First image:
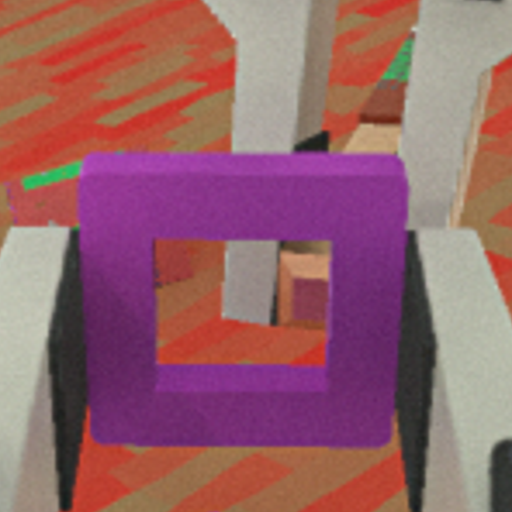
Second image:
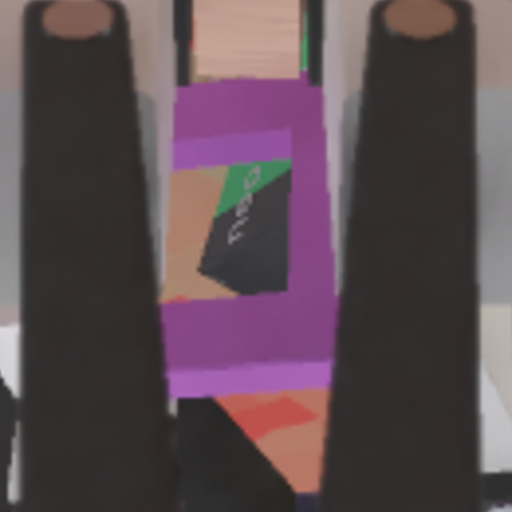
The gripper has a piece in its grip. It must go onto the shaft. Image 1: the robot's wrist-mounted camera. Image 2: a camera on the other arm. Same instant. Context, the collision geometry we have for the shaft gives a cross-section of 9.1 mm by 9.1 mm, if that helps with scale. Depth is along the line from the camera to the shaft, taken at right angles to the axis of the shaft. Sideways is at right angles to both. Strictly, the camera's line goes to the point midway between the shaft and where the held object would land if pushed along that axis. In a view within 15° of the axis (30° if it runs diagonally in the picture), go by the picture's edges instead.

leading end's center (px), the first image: (242, 292)
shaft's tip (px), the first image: (315, 299)
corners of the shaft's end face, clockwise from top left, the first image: (293, 276), (338, 280), (336, 322), (292, 318)
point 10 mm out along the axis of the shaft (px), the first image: (297, 333)
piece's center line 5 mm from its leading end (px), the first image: (241, 317)
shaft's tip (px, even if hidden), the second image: (252, 55)
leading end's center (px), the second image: (199, 216)
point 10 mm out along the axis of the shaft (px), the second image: (253, 128)
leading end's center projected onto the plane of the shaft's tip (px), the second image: (193, 105)
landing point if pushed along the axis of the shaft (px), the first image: (274, 242)

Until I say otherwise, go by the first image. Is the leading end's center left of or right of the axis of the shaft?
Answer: left

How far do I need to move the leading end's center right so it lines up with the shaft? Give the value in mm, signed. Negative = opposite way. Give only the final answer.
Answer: 7

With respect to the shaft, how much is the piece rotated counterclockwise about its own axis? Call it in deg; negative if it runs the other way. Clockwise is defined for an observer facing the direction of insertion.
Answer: -1.2

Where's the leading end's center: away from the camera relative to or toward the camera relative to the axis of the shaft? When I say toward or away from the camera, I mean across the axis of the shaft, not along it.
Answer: toward

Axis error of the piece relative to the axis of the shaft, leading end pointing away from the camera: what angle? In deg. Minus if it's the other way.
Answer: -1.2

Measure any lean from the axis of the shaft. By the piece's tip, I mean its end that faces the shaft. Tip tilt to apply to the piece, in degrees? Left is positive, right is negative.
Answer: -15.1°

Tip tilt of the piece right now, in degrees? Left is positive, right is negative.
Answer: +15.1°
